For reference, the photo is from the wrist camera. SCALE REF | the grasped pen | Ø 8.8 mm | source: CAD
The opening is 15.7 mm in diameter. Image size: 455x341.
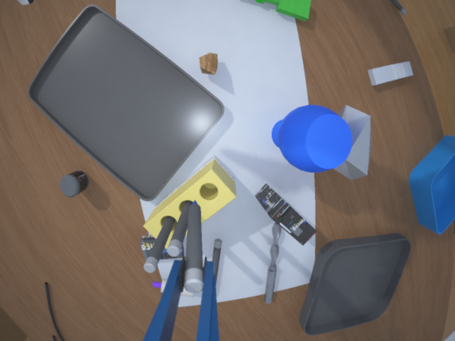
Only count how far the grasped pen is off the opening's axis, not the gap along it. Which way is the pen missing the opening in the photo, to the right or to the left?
It's missing it to the left.
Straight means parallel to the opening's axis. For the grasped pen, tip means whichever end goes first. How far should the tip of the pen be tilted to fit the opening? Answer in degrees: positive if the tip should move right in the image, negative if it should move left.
+6°
